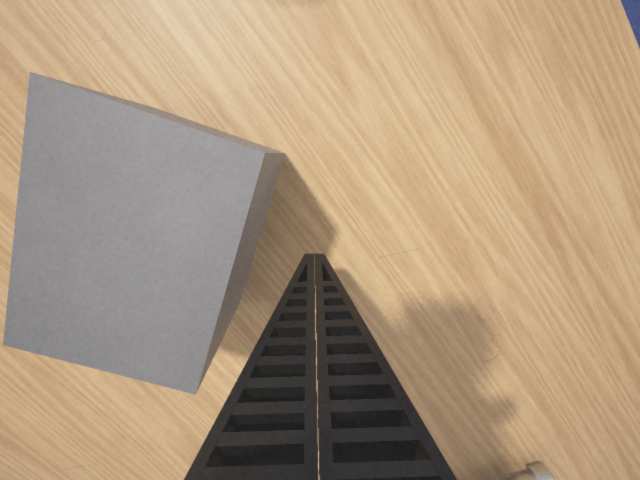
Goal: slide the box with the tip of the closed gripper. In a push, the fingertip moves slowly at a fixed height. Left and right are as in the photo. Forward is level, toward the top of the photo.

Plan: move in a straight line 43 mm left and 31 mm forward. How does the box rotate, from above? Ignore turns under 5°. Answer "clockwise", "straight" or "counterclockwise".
counterclockwise

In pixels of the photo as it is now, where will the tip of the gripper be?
(184, 185)

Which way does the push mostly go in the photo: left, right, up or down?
left
